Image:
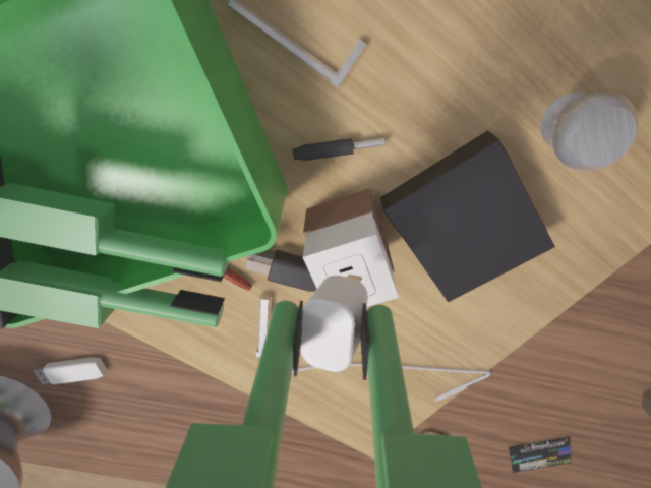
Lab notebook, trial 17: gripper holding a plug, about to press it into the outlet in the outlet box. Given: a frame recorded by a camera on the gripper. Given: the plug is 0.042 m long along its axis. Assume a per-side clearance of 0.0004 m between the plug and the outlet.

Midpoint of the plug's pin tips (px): [354, 289]
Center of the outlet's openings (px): [350, 279]
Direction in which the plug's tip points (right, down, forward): [0.31, -0.32, 0.89]
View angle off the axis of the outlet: 33 degrees
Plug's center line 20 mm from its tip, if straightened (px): [356, 317]
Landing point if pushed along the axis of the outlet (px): [352, 264]
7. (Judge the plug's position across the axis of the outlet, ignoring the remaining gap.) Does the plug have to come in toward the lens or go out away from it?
out
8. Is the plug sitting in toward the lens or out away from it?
in
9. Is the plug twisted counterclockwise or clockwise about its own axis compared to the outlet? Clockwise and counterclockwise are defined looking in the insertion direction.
Clockwise
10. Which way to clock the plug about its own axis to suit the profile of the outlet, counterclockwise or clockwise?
Counterclockwise
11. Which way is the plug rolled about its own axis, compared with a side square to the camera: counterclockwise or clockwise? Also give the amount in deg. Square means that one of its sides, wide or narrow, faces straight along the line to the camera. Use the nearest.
23 degrees counterclockwise
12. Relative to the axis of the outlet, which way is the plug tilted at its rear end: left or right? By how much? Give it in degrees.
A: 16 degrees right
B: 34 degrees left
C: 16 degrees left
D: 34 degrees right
C
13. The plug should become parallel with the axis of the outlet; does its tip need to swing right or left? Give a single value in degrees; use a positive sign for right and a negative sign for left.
-16
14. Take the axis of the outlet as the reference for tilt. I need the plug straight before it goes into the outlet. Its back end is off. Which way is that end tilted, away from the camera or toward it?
Toward the camera.
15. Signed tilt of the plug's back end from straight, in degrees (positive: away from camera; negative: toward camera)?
-10°
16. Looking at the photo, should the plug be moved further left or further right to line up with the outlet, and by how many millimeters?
Further left, 1.7 mm
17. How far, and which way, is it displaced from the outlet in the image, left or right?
1.7 mm right
